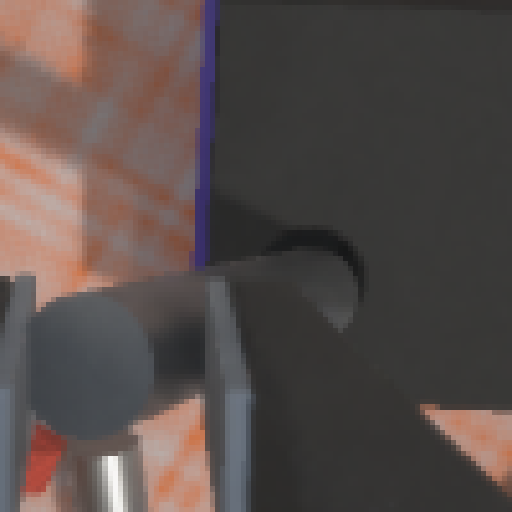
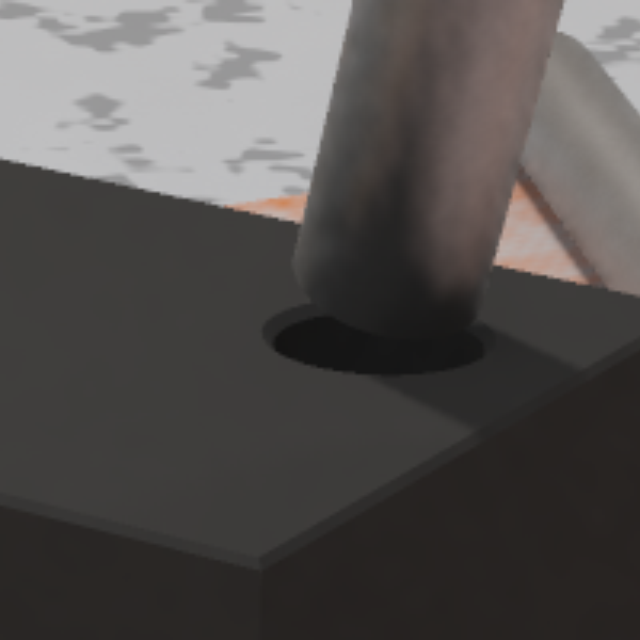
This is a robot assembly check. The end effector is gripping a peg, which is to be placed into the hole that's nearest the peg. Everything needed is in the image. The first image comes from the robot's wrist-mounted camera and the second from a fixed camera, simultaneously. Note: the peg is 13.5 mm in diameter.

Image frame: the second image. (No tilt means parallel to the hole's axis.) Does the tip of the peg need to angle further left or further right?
Further right
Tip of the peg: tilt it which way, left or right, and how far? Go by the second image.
11° to the right
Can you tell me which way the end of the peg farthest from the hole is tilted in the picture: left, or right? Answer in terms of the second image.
Right
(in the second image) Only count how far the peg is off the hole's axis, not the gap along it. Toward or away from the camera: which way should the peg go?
Toward the camera
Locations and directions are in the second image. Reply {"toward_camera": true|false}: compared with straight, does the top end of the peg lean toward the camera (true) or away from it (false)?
{"toward_camera": true}
